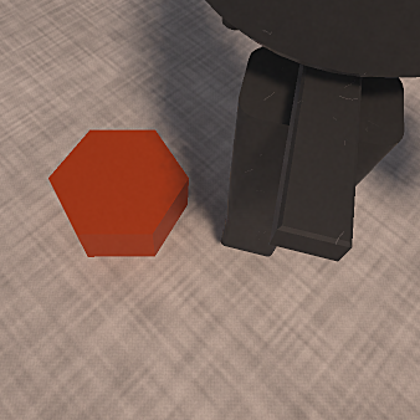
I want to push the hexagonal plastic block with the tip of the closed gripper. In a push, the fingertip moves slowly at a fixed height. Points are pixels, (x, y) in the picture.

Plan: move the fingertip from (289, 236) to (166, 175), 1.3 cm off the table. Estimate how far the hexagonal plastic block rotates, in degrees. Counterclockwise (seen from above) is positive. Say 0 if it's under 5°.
19
